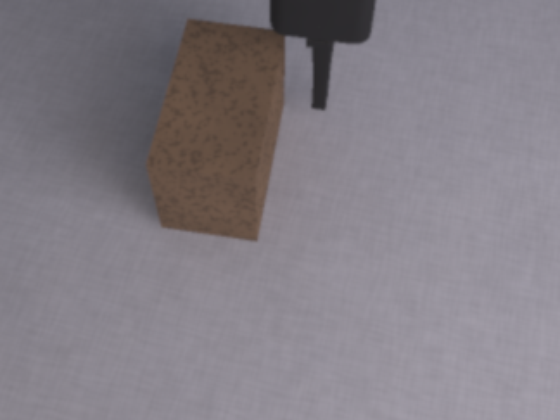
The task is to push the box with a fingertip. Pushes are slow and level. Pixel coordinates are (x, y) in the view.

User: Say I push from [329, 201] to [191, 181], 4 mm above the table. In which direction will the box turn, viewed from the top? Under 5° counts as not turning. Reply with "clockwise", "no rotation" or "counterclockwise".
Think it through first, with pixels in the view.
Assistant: In the view, it goes mostly left.
The center of mass is at [222, 130]. Projected to the push's height, it's at [225, 159].
The push's line passes below the center of mass.
Pushing left, below the center of mass, turns it clockwise.
Answer: clockwise
